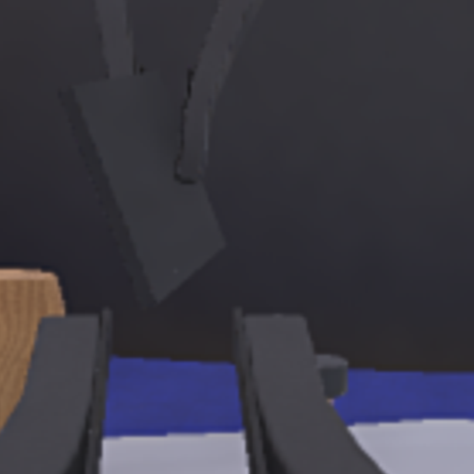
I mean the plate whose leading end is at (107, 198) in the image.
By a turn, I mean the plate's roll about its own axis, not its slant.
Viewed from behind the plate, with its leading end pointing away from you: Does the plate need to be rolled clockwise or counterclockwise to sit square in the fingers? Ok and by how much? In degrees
22° counterclockwise
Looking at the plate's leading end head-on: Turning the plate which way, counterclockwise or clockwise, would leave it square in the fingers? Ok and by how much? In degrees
22° clockwise
